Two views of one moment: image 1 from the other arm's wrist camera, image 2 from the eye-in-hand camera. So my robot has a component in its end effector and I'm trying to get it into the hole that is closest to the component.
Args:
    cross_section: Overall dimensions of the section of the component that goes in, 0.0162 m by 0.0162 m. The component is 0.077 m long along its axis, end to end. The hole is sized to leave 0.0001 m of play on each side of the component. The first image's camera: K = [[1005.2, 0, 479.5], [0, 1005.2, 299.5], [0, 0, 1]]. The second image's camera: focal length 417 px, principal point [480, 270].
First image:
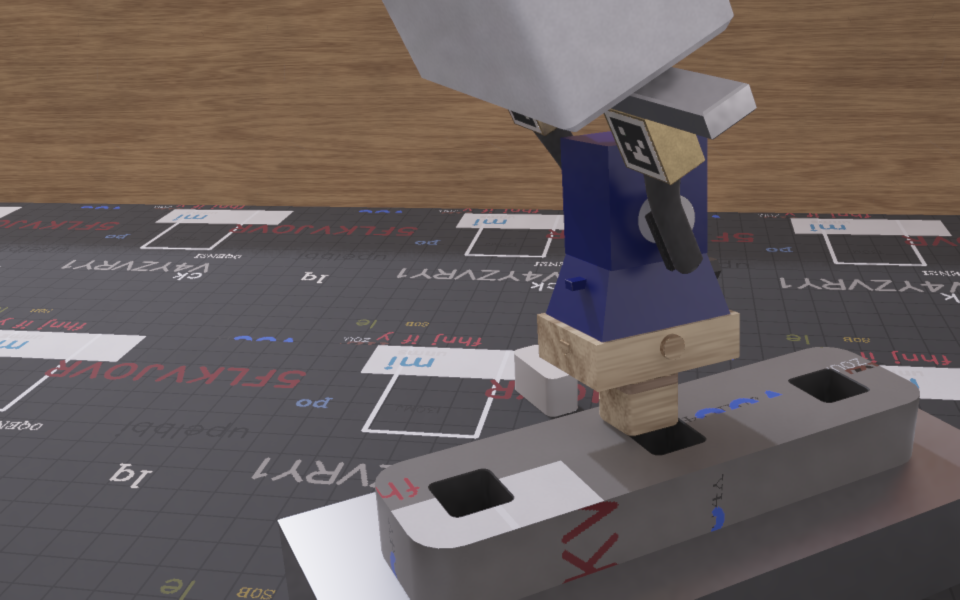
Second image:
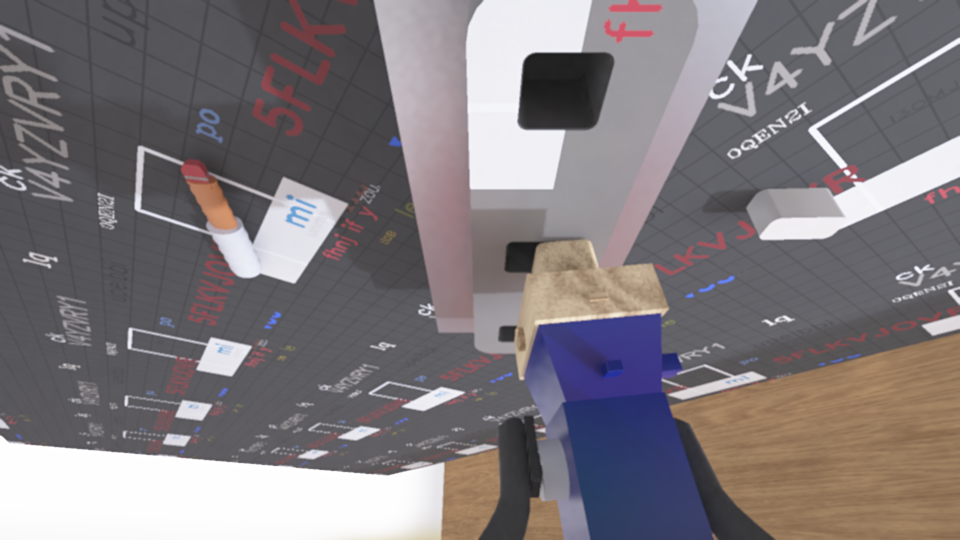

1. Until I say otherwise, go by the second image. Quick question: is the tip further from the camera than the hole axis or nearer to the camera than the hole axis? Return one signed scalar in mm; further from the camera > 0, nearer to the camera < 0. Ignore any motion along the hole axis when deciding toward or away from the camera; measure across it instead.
-1.2
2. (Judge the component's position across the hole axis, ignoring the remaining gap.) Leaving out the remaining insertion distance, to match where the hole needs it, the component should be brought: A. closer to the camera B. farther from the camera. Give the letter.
B
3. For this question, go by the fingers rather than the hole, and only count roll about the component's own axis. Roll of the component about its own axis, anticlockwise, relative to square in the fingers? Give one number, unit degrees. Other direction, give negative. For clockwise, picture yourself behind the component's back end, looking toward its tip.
0
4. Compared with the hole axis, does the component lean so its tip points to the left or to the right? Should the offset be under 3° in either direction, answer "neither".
Left
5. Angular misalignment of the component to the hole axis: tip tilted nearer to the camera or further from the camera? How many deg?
Nearer, 3°
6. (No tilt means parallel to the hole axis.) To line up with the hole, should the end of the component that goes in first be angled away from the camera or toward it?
away
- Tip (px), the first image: [638, 420]
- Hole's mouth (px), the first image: [664, 434]
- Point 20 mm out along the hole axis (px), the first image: [666, 366]
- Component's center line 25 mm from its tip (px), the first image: [636, 333]
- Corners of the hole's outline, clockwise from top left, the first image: [620, 428], [671, 413], [708, 440], [655, 456]
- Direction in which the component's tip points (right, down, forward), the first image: [0.06, 0.96, 0.28]
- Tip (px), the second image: [559, 255]
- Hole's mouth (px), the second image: [532, 258]
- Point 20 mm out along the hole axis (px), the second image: [537, 315]
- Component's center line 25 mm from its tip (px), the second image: [578, 331]
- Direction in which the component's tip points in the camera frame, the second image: [-0.10, -0.84, 0.53]
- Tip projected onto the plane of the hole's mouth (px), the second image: [559, 252]
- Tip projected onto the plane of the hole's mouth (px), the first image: [638, 423]
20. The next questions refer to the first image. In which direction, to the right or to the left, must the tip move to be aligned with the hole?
Right
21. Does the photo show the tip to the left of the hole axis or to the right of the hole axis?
Left
